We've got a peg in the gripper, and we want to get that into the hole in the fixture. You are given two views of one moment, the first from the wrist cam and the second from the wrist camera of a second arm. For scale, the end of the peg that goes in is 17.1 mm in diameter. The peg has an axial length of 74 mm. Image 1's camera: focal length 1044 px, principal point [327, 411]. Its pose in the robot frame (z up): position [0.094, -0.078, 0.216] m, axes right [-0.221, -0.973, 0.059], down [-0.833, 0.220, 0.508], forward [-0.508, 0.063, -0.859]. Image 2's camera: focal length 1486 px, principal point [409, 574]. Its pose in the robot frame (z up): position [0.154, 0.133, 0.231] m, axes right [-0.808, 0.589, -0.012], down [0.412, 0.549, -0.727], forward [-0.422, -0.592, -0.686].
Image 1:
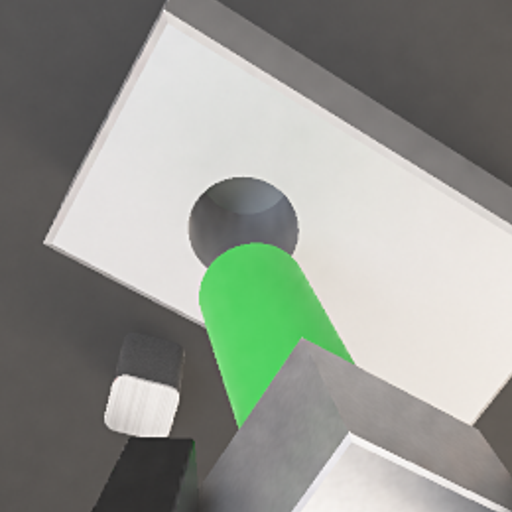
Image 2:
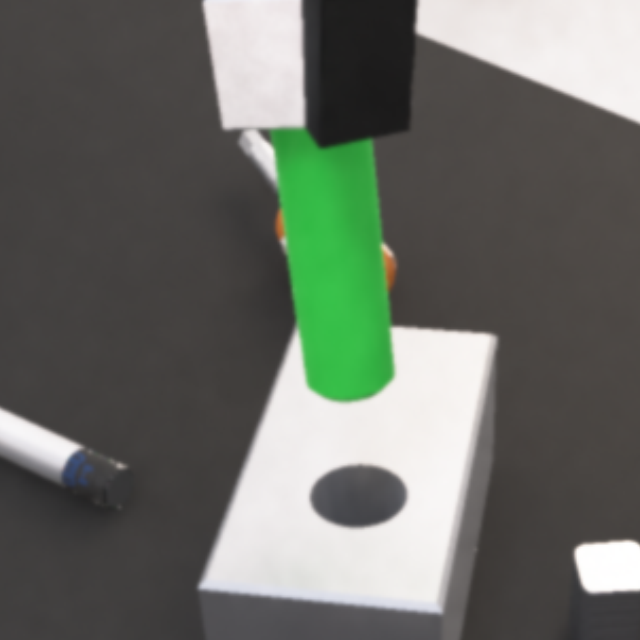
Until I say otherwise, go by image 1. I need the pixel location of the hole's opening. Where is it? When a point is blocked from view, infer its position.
[243, 230]

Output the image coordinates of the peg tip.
[251, 290]

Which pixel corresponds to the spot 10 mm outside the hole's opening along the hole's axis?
[243, 251]

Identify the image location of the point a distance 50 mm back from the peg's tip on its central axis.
[323, 455]

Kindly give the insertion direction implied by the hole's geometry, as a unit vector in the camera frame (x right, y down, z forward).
[-0.06, -0.51, 0.86]

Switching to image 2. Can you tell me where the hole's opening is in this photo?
[358, 495]

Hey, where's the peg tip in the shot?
[351, 386]

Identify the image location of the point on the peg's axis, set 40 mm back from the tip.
[326, 180]

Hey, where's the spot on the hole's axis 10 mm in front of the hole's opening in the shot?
[356, 456]

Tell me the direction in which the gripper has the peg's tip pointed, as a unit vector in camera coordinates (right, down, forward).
[0.09, 0.82, 0.56]

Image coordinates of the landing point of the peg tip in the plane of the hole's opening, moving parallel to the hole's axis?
[356, 490]

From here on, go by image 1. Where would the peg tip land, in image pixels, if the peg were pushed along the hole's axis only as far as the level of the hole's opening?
[251, 231]

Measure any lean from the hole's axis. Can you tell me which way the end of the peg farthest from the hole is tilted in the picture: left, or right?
Right

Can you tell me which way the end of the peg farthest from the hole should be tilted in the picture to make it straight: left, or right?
Left

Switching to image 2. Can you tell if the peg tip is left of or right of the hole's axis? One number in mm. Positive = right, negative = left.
-0.4
